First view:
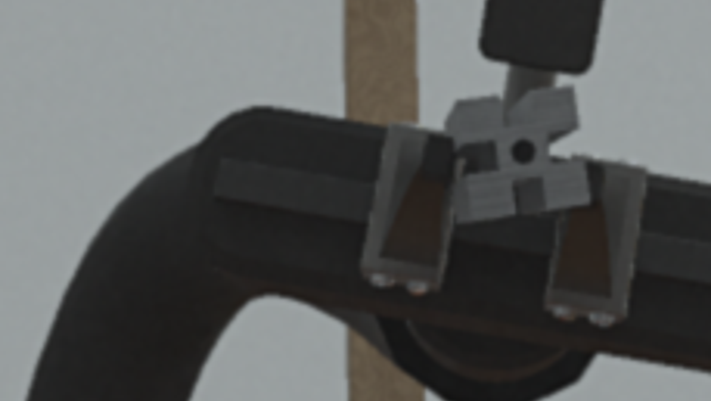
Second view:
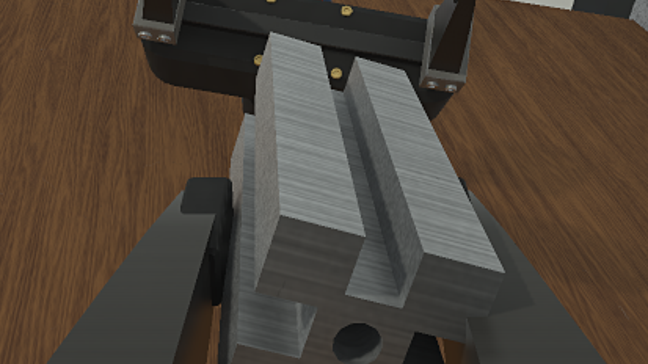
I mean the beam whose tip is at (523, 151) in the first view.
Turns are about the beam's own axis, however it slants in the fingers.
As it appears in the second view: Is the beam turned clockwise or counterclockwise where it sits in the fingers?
Clockwise

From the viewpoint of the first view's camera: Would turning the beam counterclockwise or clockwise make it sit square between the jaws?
Clockwise

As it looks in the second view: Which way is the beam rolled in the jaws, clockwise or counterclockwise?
Clockwise

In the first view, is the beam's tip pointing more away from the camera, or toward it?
Toward

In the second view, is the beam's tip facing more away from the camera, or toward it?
Away
